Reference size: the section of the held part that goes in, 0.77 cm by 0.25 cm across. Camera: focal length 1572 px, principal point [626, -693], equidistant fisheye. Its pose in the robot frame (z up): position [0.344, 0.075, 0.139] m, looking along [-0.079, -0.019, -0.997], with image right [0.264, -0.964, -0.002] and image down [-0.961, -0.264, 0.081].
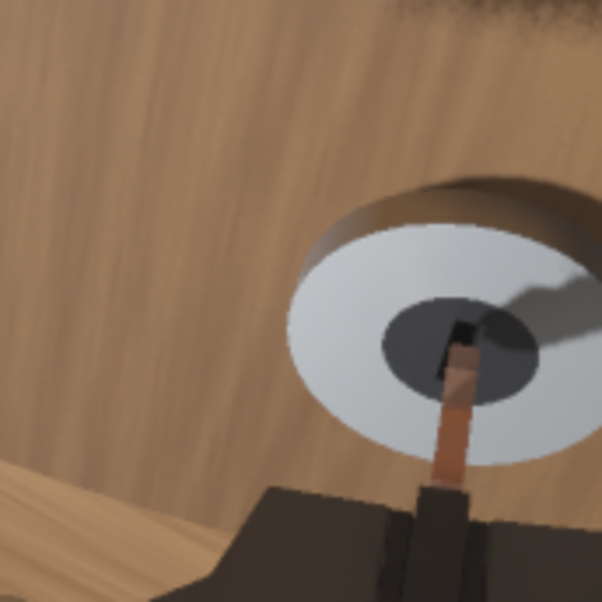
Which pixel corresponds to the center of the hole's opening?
[460, 353]

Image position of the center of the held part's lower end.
[464, 355]

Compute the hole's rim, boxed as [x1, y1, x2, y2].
[435, 318, 486, 385]

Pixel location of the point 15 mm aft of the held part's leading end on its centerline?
[447, 476]

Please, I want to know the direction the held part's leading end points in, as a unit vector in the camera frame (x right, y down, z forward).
[0.00, -0.08, 1.00]

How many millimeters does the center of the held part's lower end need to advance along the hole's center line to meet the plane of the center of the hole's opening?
3.0 mm

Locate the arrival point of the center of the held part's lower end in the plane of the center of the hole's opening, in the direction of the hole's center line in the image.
[467, 333]

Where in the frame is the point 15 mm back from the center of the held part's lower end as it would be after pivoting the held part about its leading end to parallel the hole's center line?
[447, 476]

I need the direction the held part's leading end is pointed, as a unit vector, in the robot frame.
[0.00, 0.00, -1.00]

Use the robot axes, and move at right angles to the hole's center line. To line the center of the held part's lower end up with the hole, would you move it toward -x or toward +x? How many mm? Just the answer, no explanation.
2.6 mm -x

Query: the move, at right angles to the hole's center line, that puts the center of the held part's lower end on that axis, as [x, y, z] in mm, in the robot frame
[-2.6, 0.1, 0.0]

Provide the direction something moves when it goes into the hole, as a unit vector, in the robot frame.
[0.00, 0.00, -1.00]

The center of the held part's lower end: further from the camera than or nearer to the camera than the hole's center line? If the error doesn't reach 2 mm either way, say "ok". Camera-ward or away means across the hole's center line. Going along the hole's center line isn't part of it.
Nearer

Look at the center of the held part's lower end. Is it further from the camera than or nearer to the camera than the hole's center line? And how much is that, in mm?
2.6 mm nearer

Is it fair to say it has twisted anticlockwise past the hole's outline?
Yes

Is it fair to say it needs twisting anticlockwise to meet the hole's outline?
No
